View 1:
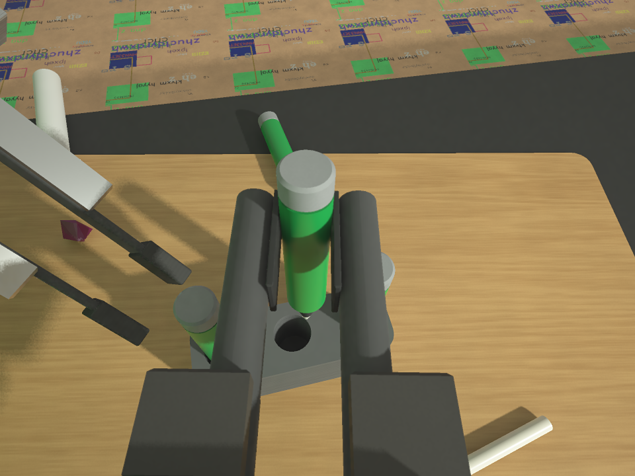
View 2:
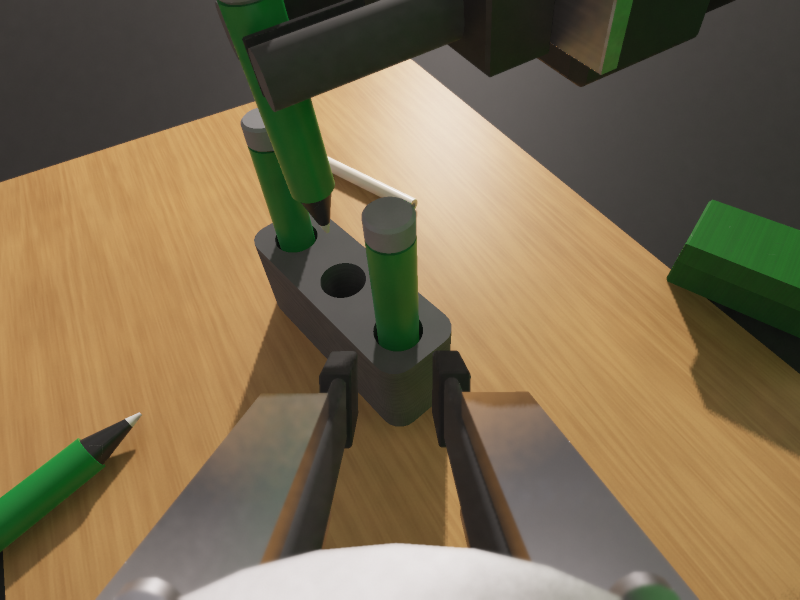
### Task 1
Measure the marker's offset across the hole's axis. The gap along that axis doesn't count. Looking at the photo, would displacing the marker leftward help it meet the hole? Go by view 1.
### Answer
Yes
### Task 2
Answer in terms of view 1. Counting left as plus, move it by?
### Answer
7.0 mm
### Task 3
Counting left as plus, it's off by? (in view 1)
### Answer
-7.0 mm
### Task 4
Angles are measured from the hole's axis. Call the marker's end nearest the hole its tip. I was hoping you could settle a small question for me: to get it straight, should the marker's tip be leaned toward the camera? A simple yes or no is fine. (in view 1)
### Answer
No
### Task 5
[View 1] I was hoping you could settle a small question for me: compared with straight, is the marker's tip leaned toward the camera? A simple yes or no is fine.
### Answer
Yes
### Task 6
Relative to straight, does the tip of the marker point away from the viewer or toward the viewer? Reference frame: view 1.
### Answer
toward
